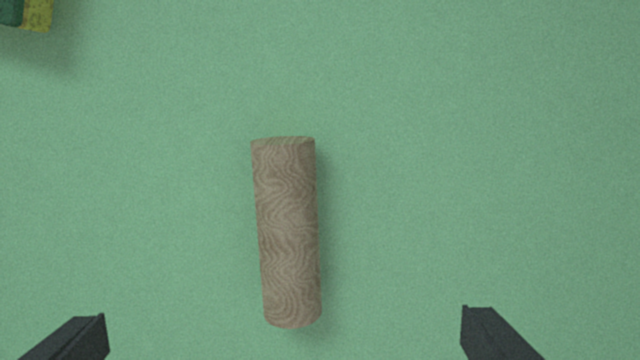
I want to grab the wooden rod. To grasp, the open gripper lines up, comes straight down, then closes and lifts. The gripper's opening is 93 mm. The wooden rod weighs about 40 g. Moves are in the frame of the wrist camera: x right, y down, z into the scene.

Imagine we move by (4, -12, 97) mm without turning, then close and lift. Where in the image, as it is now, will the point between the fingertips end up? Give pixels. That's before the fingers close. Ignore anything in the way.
(309, 234)

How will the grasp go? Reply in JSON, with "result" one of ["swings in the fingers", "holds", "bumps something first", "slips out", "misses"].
{"result": "holds"}

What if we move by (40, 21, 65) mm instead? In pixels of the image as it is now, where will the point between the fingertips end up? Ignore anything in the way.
(391, 322)

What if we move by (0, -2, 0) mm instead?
(284, 322)

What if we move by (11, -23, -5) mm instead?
(327, 244)

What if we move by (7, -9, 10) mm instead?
(313, 285)

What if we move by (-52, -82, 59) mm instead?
(170, 76)

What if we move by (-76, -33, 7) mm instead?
(13, 203)

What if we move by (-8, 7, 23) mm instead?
(266, 323)
